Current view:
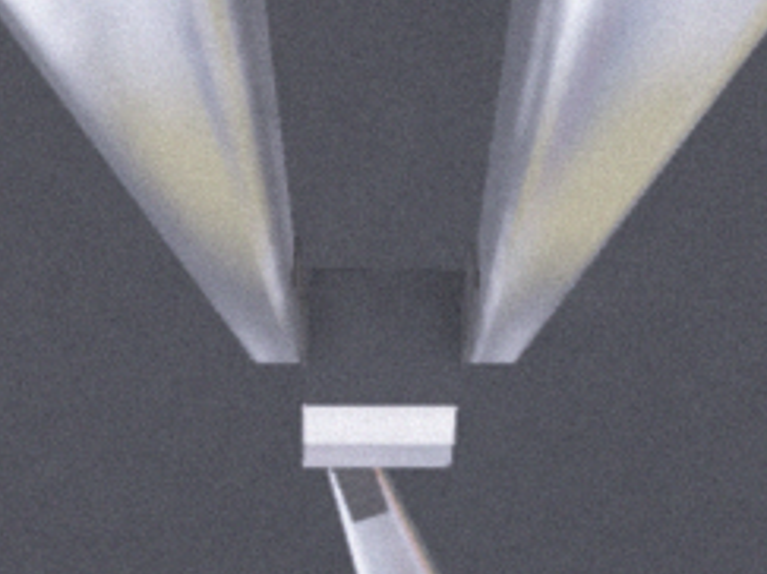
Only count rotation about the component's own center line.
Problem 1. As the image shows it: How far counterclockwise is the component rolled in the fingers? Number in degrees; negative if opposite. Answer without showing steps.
+6
